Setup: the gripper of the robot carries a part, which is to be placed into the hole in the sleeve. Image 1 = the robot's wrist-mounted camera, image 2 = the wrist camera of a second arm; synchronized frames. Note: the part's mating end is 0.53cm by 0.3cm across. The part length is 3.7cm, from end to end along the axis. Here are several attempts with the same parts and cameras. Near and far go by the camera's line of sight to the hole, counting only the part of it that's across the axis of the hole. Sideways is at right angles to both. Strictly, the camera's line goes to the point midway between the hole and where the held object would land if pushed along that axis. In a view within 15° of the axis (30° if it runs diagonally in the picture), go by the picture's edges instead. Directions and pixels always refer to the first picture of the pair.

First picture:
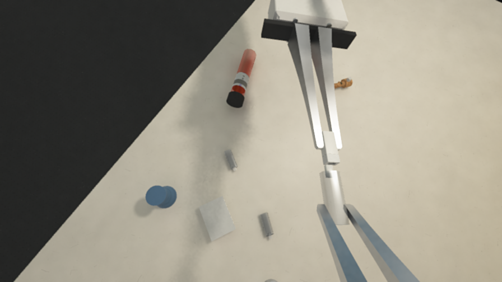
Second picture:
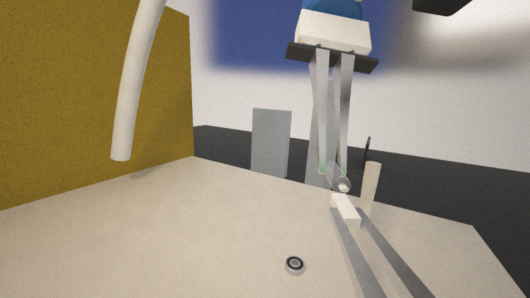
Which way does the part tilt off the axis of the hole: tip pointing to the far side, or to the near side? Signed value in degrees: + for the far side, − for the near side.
0

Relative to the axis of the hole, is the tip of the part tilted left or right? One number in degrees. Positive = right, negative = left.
0

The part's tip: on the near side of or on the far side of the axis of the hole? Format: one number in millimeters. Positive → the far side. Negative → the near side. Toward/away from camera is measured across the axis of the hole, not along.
-5.9

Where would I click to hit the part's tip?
[328, 165]

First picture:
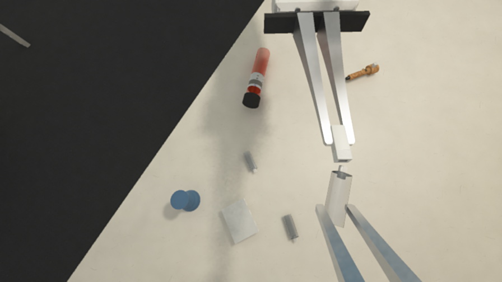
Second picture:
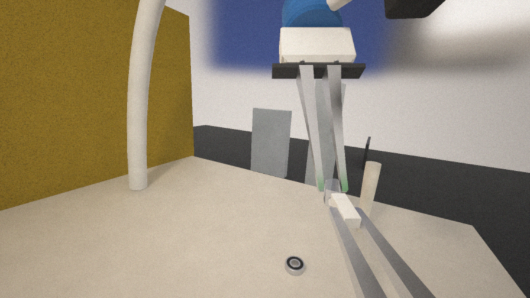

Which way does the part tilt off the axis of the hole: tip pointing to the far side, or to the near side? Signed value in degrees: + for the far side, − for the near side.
-1

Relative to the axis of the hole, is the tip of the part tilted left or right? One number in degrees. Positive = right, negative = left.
19

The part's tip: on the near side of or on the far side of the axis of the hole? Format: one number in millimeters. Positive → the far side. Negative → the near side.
6.0

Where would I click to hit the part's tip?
[343, 166]

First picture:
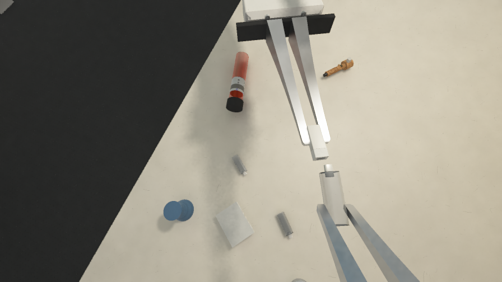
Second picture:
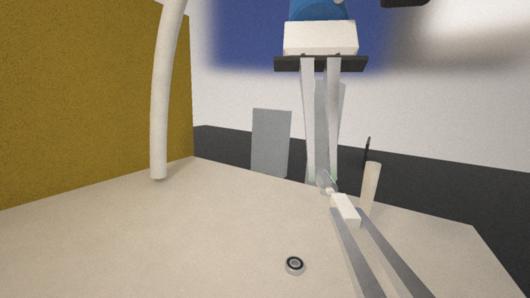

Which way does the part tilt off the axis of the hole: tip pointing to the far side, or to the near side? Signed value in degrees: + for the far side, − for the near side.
-6

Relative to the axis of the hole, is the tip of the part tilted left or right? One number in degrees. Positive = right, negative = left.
6

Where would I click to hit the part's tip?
[327, 164]

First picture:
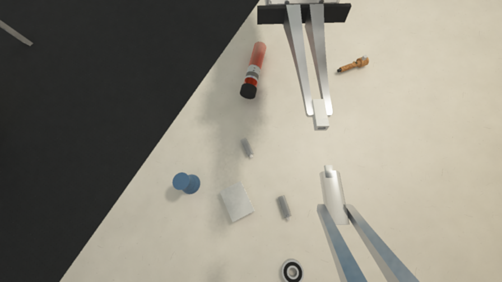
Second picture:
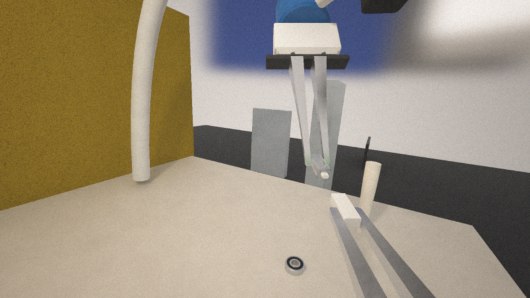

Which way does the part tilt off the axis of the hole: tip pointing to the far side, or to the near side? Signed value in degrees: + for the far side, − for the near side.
0

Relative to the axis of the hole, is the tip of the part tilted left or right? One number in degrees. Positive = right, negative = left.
0

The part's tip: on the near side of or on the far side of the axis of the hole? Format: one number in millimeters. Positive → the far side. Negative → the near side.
0.0

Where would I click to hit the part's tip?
[328, 165]

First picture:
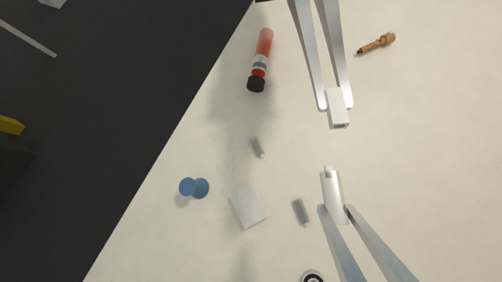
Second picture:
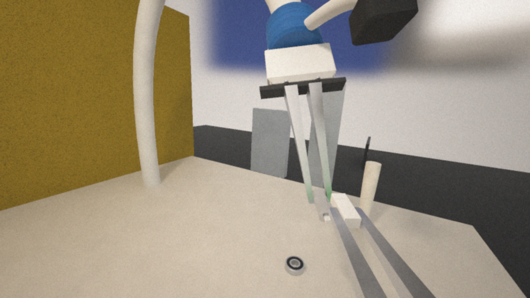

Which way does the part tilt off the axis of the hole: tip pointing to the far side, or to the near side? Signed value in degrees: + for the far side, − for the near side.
2

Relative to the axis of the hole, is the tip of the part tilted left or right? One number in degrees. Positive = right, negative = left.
0

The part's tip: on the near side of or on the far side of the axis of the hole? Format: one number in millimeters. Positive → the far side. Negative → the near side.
29.1

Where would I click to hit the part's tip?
[328, 165]
